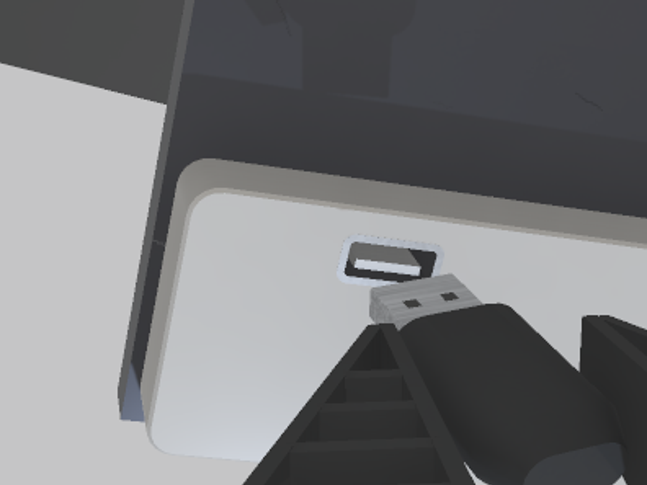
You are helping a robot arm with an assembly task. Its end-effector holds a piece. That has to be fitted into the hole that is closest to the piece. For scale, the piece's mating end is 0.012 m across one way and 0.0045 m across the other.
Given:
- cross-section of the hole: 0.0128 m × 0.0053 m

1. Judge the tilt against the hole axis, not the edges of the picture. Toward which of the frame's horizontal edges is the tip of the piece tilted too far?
Toward the top edge
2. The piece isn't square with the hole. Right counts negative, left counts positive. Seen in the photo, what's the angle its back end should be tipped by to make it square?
10°
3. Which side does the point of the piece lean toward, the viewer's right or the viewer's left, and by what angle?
The viewer's left, 10°
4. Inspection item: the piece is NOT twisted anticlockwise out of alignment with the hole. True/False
False
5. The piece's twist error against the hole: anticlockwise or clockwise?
The twist error is anticlockwise.
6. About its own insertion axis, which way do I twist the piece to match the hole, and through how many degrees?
Clockwise, through 13 degrees.
